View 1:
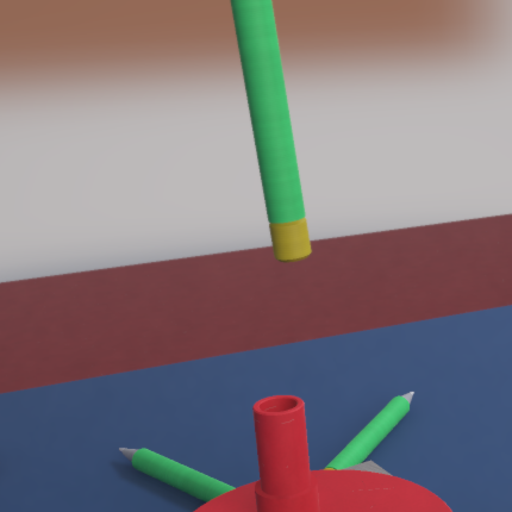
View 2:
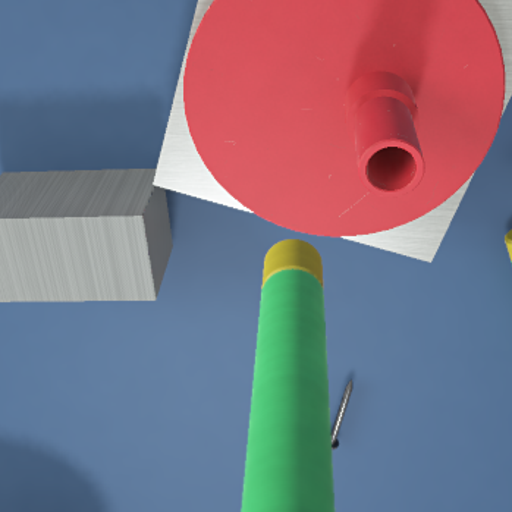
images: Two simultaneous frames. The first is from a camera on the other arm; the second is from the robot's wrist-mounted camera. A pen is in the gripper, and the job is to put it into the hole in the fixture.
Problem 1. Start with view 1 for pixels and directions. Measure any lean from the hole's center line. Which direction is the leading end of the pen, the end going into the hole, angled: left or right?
right

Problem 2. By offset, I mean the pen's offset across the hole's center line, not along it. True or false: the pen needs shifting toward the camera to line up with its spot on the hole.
False

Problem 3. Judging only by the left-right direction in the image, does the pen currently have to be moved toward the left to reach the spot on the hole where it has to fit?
Yes

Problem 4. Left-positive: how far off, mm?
-8.3 mm

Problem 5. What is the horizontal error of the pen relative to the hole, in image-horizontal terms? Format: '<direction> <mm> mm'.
right 8.3 mm

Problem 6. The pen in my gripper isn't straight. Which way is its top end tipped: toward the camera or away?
Toward the camera.

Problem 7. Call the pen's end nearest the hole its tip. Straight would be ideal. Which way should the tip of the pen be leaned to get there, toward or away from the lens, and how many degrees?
Toward the lens, 2°

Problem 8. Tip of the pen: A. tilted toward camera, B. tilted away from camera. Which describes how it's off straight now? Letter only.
B
